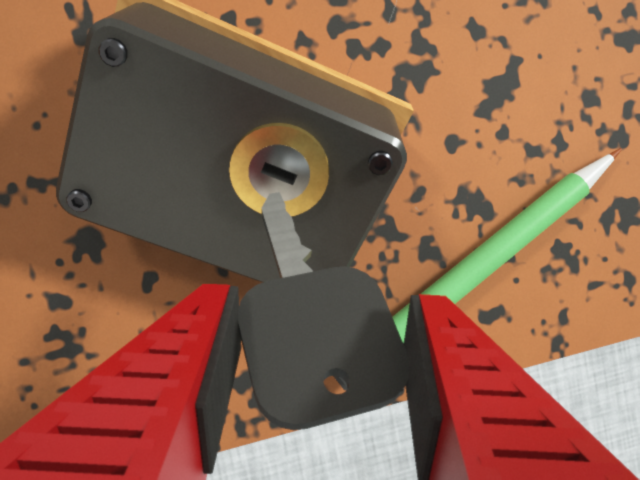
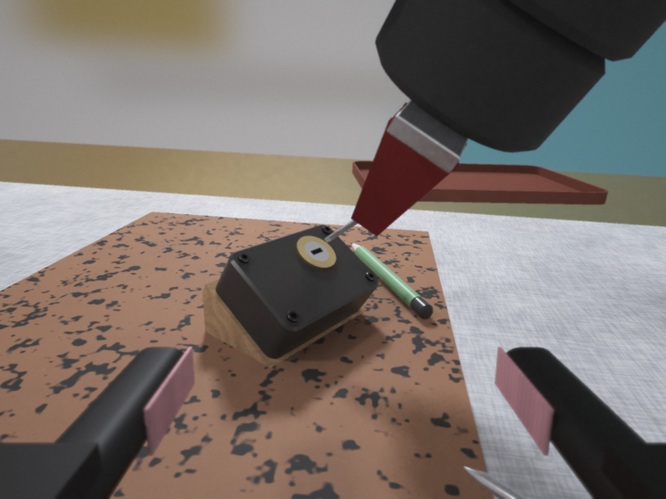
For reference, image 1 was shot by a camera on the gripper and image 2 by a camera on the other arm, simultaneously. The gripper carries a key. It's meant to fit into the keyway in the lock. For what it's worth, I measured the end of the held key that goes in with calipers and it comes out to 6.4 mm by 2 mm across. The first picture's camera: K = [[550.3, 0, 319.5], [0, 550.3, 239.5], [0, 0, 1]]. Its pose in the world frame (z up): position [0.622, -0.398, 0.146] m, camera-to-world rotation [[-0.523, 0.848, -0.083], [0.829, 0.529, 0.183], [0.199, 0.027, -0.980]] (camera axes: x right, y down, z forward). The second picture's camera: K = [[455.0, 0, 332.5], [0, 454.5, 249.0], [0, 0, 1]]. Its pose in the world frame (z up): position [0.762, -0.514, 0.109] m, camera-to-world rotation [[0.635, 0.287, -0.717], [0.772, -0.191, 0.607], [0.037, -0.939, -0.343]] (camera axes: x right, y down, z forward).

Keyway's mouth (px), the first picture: (279, 173)
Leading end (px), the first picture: (274, 196)
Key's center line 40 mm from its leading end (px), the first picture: (339, 396)
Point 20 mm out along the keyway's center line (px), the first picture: (270, 221)
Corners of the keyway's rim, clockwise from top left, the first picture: (265, 161), (297, 174), (293, 185), (260, 172)
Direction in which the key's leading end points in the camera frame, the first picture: [-0.29, -0.79, 0.54]
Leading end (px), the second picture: (325, 240)
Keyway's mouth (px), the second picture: (316, 251)
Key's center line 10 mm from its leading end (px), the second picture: (343, 228)
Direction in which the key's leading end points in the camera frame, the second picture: [-0.81, 0.51, 0.27]
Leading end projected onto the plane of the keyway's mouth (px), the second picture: (318, 252)
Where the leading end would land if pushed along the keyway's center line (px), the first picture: (277, 177)

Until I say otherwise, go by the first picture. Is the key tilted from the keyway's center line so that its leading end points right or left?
Left

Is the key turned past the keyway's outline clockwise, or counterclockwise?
counterclockwise

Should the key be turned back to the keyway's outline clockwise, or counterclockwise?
clockwise

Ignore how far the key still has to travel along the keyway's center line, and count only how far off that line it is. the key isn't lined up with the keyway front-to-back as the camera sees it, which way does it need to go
forward, toward the camera

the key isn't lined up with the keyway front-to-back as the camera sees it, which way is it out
back, away from the camera

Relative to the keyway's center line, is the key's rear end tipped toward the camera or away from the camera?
Away
